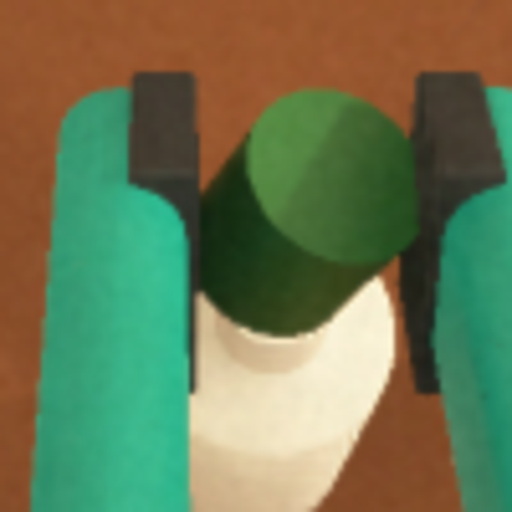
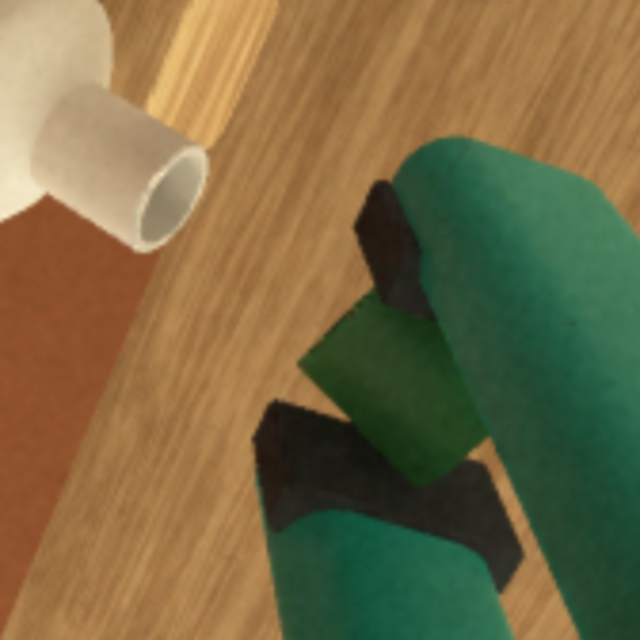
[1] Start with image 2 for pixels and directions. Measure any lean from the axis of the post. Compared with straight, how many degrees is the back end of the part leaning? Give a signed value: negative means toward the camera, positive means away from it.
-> +17°
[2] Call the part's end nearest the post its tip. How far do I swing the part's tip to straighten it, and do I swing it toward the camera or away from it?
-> 17°, away from the camera
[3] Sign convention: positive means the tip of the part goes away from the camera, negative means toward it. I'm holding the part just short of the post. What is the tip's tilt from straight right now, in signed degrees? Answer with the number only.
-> -17
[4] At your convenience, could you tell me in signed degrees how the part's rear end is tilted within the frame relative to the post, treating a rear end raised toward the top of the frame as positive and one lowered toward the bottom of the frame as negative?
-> -14°
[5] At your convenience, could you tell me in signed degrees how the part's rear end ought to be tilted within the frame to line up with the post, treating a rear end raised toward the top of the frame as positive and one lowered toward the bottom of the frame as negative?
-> +14°
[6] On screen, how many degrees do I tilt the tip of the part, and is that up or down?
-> 14°, down
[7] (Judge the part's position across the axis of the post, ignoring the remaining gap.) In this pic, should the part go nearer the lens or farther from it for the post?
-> Farther
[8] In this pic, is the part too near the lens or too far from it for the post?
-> Too near
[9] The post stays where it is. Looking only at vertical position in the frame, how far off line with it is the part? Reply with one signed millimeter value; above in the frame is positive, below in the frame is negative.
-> +1.1 mm
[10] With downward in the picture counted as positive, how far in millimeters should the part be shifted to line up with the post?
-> +1.1 mm
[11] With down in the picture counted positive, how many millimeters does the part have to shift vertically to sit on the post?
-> 1.1 mm
